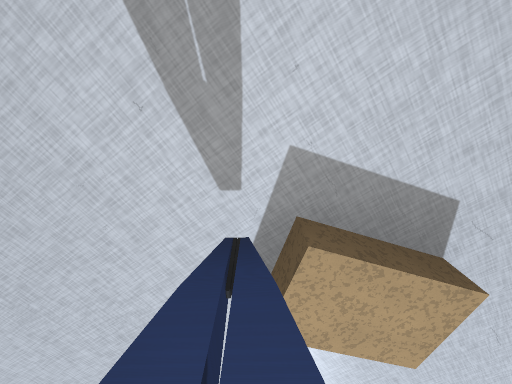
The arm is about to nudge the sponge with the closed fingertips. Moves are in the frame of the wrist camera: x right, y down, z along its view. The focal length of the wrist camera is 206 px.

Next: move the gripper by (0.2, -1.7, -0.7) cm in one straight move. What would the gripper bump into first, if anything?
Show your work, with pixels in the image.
Path of the gripper's tip: (237, 240) to (240, 208)
Height above the table: 1.6 cm to 1.6 cm
Nothing is in the way.
Answer: Nothing
